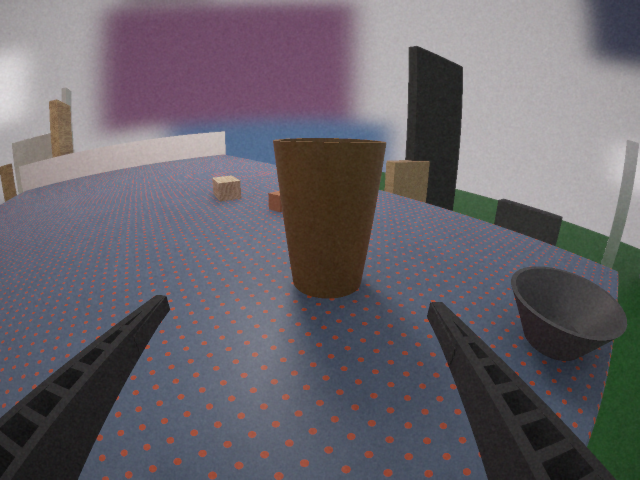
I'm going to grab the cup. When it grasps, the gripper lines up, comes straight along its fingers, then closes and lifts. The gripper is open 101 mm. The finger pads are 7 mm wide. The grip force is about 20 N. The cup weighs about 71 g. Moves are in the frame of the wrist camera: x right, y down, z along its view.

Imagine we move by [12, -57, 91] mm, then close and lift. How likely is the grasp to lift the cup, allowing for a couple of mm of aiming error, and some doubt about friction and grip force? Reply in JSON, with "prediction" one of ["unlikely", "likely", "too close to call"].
{"prediction": "likely"}
